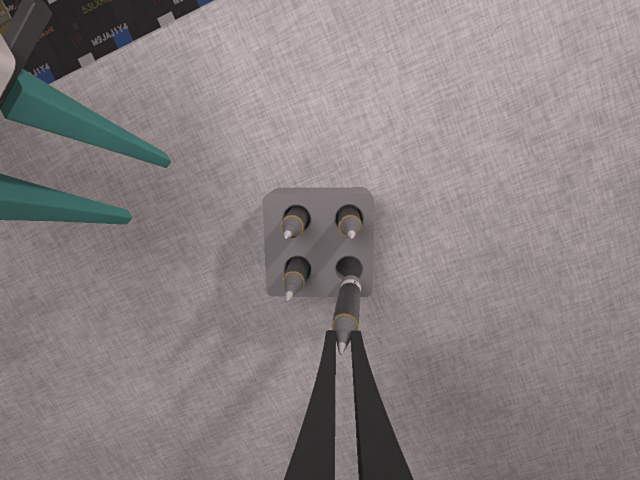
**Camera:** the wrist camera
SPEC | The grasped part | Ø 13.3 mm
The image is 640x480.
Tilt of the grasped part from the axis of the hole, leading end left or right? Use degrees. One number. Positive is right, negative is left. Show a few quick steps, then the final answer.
Leading end at [351, 284]
50 mm back along its center line: [346, 315]
If it were straight, that would be at [354, 315]
The difference has a component of 7.5 px left
At about 1.92 px/mm, that's 7.5 / 1.92 = 3.9 mm
Its rear end leans asin(3.9 / 50) = 4° that way, so its leading end points right
=> 4
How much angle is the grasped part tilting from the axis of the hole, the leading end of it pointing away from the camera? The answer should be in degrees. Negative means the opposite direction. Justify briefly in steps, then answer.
If it were straight, the grasped part would be seen about 19° from end-on
It's seen about 19° from end-on
Its rear end leans 19 - 19 = 0°
=> 0
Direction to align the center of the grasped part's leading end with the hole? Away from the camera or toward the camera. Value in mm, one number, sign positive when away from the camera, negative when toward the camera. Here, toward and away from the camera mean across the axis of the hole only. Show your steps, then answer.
Leading end at [351, 284], hole at [348, 269]
Gap along the axis ≈ 3.9 mm
Pushed straight in, it lands at [350, 282]
Its miss has a component of 13.4 px away from the camera
Scale that way ≈ 1.48 px/mm
Offset = 13.4 / 1.48 = 9.1 mm
=> -9.1
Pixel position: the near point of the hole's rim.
[347, 256]
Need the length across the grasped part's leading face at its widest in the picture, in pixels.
18 px
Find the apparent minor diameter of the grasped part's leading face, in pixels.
17 px
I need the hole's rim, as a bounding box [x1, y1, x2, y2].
[335, 256, 362, 282]
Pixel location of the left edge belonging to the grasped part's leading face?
[342, 285]
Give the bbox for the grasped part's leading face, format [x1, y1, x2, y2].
[342, 276, 359, 293]
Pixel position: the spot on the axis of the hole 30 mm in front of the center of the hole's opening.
[350, 284]
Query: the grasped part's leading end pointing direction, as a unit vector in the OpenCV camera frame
[0.12, -0.21, 0.97]
